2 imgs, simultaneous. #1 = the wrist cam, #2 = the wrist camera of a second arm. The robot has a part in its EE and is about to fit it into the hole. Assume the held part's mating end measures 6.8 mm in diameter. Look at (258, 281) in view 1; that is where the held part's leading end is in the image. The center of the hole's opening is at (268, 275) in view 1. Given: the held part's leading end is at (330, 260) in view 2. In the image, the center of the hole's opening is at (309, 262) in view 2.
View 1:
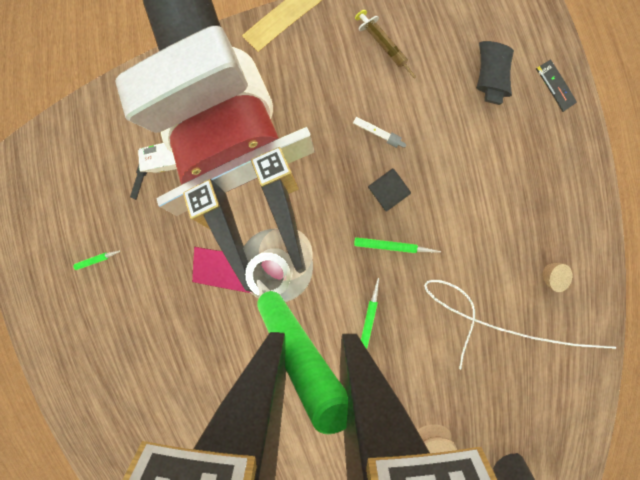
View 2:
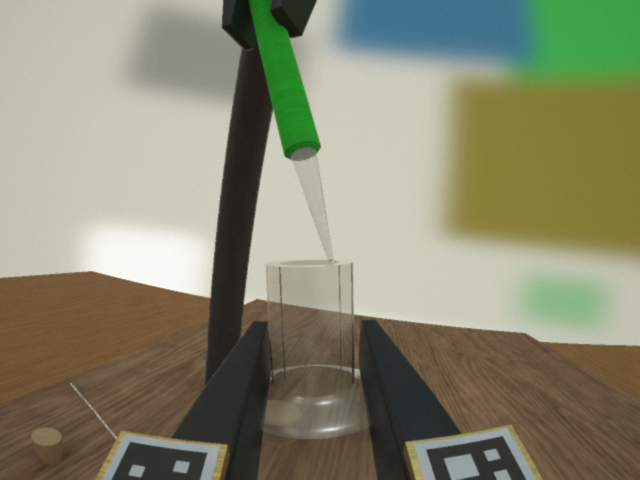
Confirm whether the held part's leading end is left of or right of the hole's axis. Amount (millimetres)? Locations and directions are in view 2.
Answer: Right, 5.2 mm
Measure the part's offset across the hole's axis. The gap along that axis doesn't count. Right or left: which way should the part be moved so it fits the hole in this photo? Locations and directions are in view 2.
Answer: left
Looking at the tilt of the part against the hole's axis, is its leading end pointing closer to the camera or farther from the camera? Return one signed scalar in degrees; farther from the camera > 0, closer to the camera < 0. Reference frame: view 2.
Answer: -14
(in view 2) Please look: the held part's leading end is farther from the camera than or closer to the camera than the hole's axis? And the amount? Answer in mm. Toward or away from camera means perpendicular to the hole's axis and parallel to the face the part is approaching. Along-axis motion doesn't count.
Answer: Farther, 0.7 mm
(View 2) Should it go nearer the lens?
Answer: Yes
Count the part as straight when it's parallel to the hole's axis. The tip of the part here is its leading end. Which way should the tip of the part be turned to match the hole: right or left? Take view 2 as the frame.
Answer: Left
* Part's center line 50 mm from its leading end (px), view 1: (281, 324)
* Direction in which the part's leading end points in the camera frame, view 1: [-0.31, -0.17, 0.93]
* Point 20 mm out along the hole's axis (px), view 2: (307, 178)
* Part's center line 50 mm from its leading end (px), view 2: (286, 90)
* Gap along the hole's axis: 0.4 mm
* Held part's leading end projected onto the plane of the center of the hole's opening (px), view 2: (330, 261)
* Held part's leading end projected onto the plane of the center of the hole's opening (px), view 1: (258, 281)
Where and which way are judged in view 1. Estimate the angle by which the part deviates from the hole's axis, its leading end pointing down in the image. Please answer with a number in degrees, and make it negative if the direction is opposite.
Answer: -7
